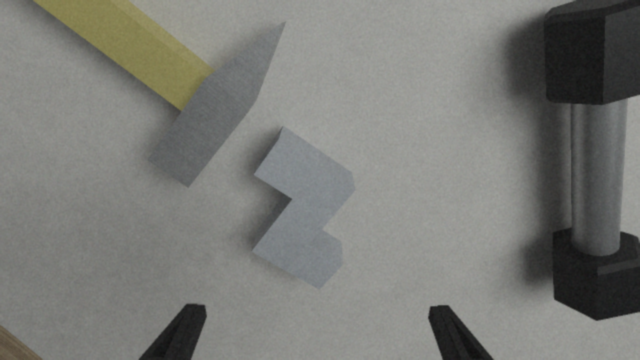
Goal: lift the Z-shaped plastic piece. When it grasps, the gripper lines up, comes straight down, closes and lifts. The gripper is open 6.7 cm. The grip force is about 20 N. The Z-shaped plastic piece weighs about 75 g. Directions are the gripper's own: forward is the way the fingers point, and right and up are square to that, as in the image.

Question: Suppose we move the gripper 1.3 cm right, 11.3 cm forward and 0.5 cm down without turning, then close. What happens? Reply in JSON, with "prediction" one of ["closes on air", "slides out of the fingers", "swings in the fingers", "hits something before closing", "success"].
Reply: {"prediction": "hits something before closing"}

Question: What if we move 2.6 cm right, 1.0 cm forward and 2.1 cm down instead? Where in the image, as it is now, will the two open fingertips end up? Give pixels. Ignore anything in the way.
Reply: (294, 334) and (484, 335)

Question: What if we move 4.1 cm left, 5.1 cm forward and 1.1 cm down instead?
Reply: (151, 241) and (302, 242)

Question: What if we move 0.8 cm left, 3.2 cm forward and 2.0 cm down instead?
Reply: (215, 287) and (380, 288)

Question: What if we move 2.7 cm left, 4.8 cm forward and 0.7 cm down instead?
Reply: (176, 238) and (332, 239)

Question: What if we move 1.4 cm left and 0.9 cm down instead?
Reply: (166, 331) and (380, 332)

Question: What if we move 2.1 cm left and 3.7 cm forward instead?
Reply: (180, 238) and (350, 239)
